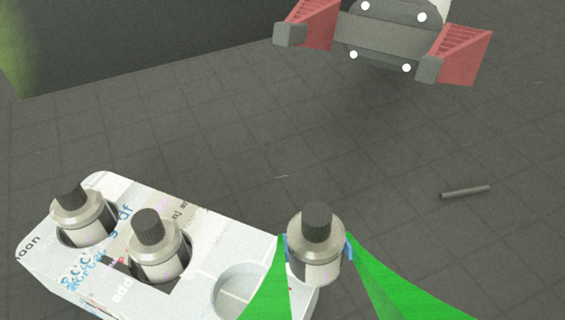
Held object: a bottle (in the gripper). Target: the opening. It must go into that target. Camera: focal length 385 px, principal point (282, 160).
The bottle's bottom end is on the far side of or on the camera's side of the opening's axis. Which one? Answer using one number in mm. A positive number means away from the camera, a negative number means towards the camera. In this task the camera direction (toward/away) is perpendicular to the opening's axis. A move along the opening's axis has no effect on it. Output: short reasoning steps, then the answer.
Bottom at (314, 264), opening at (245, 291)
Gap along the axis ≈ 3.6 mm
Pushed straight in, it lands at (314, 267)
Its miss has a component of 21.3 px away from the camera
Scale that way ≈ 2.04 px/mm
Offset = 21.3 / 2.04 = 10.4 mm
Answer: 10.4
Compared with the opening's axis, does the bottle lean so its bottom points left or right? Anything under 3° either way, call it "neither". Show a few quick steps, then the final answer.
Bottom at (314, 264)
30 mm back along its center line: (316, 230)
If it were straight, that would be at (318, 228)
The difference has a component of 2.5 px left
At about 2.45 px/mm, that's 2.5 / 2.45 = 1.0 mm
Its back end leans asin(1.0 / 30) = 2° that way, so its bottom points right
Answer: neither
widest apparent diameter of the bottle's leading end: 44 px
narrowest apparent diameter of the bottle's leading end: 40 px
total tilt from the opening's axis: 2°
